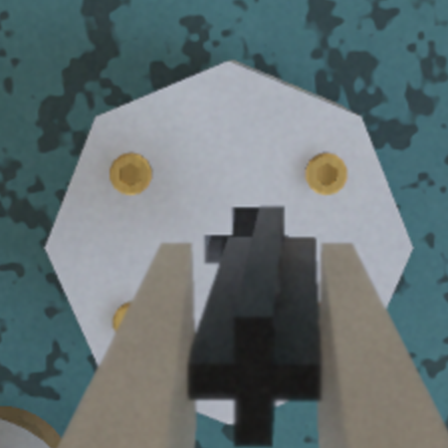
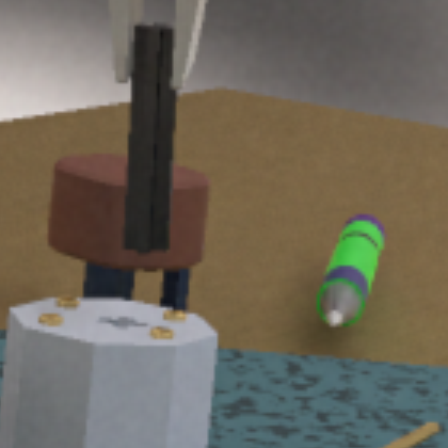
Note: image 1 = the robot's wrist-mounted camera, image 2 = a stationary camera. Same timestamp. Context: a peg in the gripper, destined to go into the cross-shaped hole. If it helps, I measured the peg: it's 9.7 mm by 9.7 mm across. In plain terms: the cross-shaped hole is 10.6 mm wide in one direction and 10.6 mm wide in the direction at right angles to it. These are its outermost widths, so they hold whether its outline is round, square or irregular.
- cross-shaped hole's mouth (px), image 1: (246, 249)
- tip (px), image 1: (272, 248)
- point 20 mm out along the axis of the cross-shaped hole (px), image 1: (245, 279)
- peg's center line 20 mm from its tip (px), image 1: (266, 290)
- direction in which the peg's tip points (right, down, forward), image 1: [0.04, -0.21, 0.98]
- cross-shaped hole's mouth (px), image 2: (123, 322)
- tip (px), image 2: (145, 249)
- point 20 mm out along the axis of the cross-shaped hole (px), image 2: (132, 230)
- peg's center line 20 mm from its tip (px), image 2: (150, 157)
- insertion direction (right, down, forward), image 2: [-0.10, 0.99, 0.03]
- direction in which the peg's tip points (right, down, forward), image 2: [-0.05, 1.00, 0.06]
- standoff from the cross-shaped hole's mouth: 15.8 mm
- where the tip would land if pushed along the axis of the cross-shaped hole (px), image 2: (138, 321)
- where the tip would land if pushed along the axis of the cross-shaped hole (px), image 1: (270, 228)

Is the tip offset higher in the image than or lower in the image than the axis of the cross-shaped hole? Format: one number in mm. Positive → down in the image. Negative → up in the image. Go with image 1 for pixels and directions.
-2.6

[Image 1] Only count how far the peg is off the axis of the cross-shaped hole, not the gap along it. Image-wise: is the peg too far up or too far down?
Too far up

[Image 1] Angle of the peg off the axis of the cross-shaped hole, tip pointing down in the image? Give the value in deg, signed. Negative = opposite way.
-2

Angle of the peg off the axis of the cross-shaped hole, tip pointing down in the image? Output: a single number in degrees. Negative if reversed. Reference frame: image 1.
-2

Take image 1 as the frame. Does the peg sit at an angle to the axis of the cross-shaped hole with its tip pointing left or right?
right

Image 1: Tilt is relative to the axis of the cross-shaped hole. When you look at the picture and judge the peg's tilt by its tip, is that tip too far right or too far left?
The tip is too far right.

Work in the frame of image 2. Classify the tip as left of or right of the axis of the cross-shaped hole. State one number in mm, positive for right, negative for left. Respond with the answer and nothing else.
3.3

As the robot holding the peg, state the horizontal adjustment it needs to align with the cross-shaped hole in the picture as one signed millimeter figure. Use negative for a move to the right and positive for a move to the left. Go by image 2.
+3.3 mm

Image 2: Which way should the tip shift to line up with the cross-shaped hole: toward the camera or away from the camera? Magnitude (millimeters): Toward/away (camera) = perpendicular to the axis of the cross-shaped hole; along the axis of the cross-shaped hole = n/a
2.2 mm toward

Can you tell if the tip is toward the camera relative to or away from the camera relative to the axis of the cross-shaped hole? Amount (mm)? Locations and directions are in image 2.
2.2 mm away
